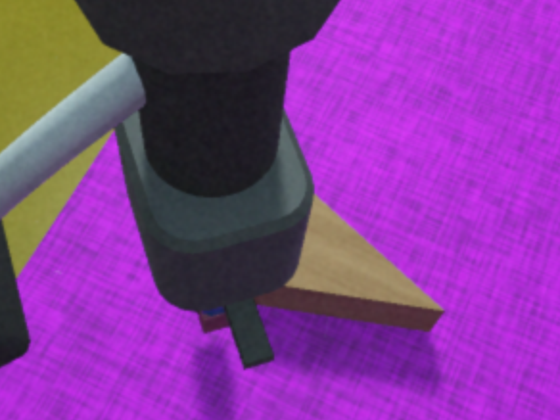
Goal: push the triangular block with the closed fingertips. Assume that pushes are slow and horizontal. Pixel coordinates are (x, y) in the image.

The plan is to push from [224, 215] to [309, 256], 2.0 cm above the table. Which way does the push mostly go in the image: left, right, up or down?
right

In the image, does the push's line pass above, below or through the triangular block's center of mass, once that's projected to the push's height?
Through it

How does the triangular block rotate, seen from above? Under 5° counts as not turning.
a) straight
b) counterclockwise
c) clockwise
a
